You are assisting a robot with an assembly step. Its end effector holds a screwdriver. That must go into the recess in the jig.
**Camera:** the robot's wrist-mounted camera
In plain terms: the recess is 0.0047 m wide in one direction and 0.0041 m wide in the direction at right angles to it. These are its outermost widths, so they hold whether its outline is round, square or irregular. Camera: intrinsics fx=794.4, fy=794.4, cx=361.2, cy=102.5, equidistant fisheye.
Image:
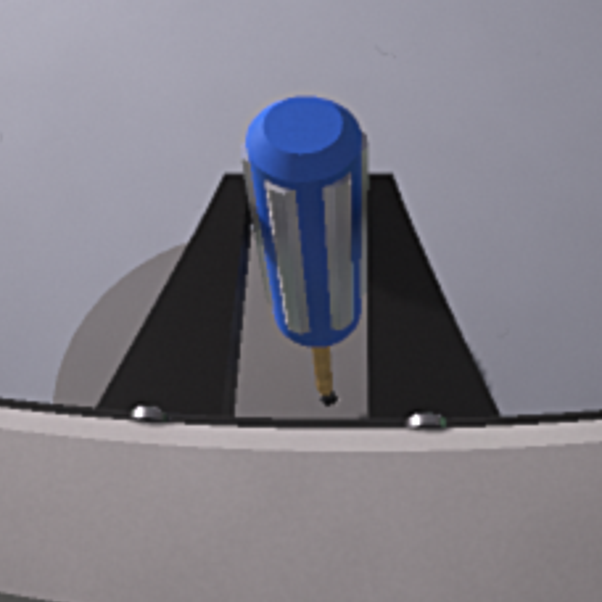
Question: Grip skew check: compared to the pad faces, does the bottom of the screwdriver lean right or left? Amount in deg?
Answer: 0 degrees

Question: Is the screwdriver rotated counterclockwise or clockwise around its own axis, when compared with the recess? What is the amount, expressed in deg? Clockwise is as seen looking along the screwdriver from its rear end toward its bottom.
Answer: Unclear from this view: probably between 26 degrees clockwise and 16 degrees counterclockwise. A closer look or another angle would help.
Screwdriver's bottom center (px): [324, 389]
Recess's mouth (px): [329, 398]
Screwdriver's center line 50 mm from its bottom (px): [315, 286]
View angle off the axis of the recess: 24 degrees
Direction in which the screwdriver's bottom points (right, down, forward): [0.00, 0.71, 0.71]
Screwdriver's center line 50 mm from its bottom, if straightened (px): [315, 286]
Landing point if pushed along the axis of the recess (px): [325, 398]
